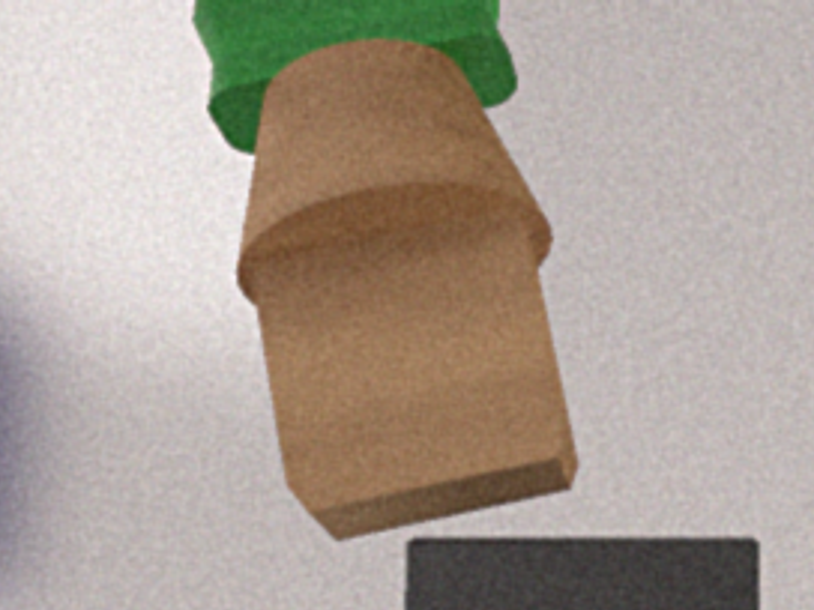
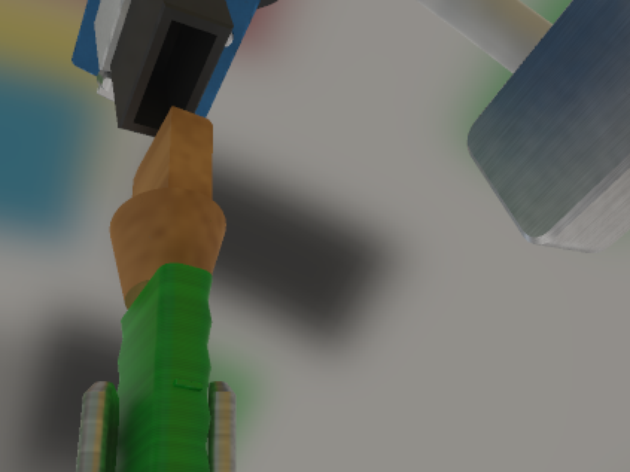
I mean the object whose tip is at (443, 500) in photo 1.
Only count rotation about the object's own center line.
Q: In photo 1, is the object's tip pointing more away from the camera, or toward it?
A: Toward

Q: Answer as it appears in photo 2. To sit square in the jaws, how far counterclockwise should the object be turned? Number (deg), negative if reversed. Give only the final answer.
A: 26

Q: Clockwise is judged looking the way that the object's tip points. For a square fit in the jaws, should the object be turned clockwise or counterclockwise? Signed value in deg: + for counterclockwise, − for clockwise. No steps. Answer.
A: 26

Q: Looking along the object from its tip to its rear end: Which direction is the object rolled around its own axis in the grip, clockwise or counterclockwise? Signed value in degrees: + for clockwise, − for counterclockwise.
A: -26

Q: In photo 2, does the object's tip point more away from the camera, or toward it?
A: Away
